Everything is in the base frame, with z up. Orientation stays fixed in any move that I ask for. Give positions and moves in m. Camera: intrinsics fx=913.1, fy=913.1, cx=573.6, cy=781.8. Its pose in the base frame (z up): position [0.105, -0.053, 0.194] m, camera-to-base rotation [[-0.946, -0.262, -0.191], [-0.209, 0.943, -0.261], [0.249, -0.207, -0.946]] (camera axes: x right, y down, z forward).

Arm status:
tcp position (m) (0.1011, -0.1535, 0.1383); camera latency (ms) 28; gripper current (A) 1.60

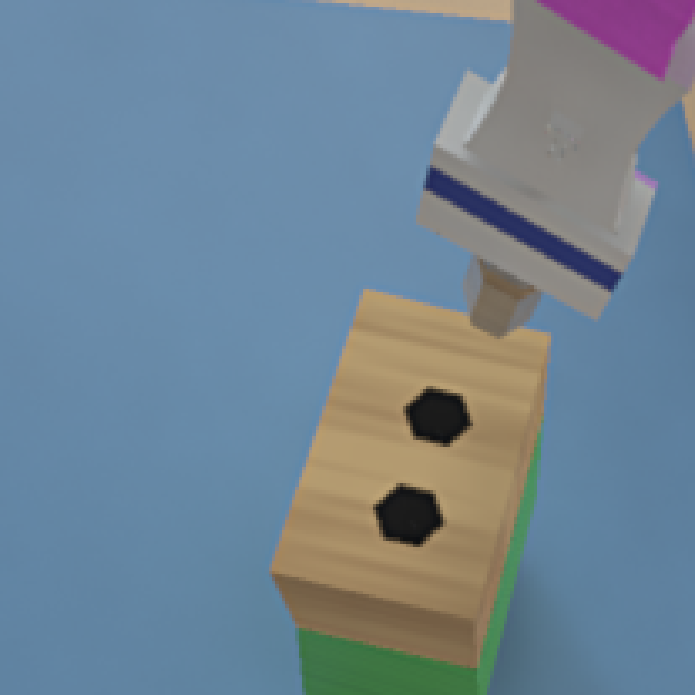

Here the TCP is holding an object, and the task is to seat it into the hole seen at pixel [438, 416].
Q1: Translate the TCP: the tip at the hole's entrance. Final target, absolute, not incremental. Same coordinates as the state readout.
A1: (0.1050, -0.1409, 0.1277)
